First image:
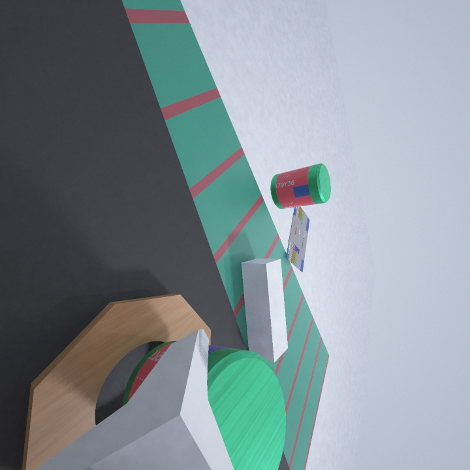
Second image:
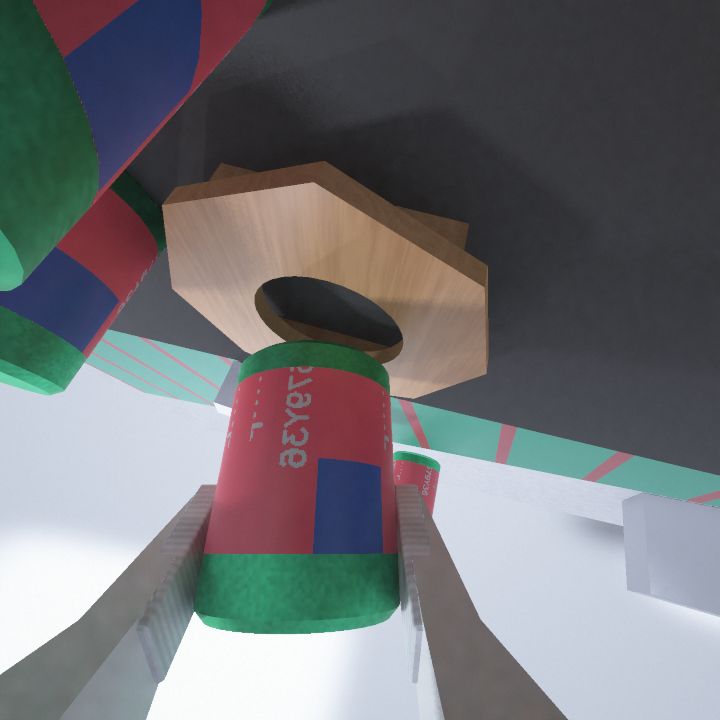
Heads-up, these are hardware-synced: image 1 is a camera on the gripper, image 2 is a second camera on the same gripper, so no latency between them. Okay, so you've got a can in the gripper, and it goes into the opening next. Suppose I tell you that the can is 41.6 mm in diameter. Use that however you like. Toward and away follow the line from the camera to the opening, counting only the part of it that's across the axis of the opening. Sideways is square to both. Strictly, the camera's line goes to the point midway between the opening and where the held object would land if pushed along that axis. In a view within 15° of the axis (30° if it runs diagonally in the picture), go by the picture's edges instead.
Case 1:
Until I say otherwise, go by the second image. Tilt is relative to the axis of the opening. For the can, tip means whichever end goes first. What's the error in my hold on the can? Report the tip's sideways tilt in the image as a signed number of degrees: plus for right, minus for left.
-14°
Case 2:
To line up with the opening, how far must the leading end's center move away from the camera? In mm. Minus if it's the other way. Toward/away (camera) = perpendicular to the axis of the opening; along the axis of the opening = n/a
-5.7
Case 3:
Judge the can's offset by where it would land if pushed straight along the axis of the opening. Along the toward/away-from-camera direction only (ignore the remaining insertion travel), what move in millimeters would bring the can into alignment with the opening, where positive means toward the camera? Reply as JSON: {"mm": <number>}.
{"mm": 5.7}
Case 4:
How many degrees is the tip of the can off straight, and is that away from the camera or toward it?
7°, away from the camera
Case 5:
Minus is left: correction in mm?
-1.4 mm
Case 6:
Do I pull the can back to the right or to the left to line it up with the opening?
left
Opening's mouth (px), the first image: x=144, y=388
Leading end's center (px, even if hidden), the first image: x=168, y=388
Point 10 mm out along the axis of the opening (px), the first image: x=155, y=396
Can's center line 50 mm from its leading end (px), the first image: x=235, y=422
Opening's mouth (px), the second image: x=328, y=329
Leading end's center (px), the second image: x=316, y=375
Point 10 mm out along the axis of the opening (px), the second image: x=317, y=359
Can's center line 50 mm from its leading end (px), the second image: x=301, y=583
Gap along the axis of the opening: 12.4 mm
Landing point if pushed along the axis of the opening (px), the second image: x=329, y=339
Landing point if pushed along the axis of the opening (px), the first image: x=154, y=378
